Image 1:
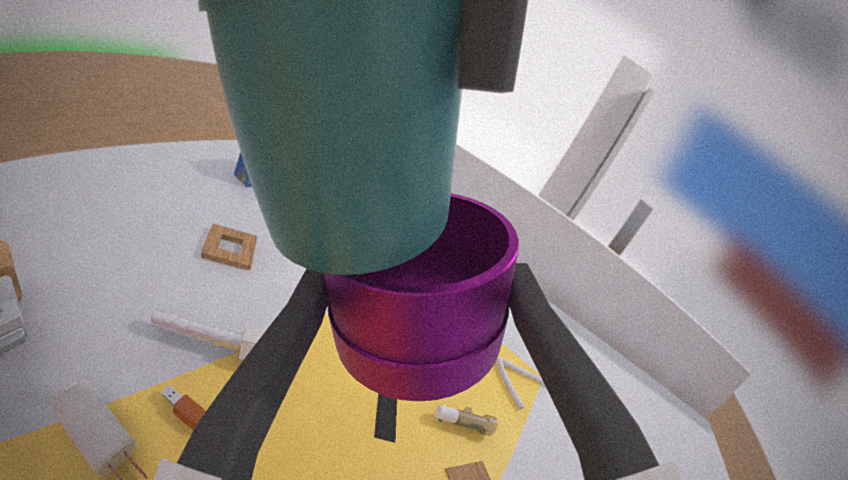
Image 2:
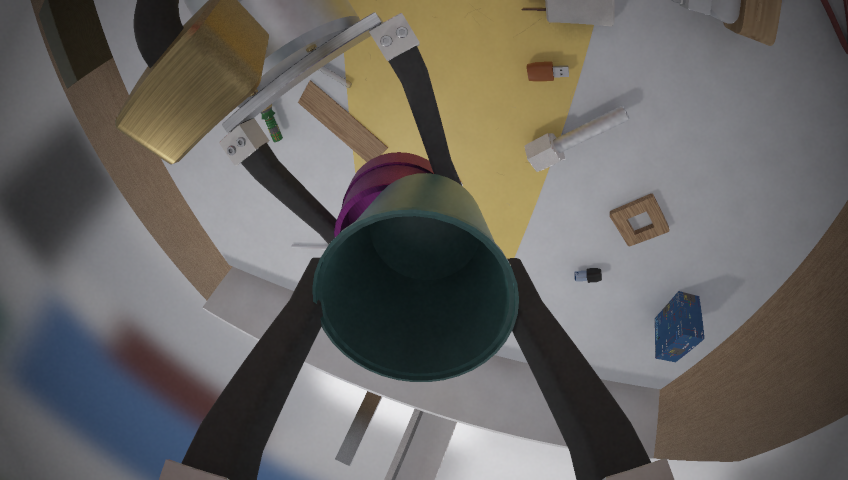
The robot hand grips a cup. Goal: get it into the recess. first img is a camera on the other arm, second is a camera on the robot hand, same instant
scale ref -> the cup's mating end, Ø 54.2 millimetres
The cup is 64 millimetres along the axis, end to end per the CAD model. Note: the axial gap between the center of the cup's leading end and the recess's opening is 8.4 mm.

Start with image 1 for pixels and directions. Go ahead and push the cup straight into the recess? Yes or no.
No. Tilt the cup's tail end 9° farther from the camera, pivoting on its leading end. Shift the cup 19 mm right. Then guide it straight in.
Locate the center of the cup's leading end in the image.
(357, 208)
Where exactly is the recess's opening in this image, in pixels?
(419, 228)
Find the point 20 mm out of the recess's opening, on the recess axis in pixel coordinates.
(419, 168)
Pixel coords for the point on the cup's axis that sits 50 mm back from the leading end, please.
(341, 36)
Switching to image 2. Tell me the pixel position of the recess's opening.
(395, 242)
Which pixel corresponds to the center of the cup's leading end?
(425, 230)
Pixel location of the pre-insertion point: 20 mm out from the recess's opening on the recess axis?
(393, 265)
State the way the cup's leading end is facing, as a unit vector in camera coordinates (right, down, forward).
[0.06, -0.39, 0.92]
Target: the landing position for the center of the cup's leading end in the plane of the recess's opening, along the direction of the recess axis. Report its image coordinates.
(424, 221)
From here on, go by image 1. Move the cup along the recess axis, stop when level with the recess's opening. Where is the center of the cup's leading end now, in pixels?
(359, 233)
